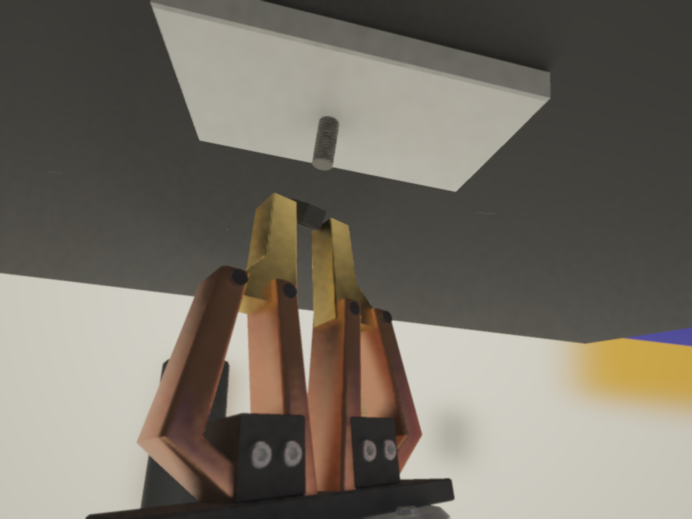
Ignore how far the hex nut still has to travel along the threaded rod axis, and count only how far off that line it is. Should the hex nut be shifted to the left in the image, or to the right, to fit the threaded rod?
It should be shifted to the right.
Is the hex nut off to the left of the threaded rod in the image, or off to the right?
It's off to the left.
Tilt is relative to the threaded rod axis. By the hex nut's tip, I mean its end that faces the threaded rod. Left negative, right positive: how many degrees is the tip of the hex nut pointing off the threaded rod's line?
11°
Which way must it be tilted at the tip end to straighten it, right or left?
left
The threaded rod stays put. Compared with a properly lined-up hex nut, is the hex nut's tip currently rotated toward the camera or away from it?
The tip is rotated 17° toward the camera.
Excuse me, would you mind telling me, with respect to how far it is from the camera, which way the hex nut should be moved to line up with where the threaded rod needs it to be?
Farther from the camera
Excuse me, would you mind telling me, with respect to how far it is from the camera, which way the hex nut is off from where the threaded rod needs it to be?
Too near the camera
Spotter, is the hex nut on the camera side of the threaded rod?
Yes
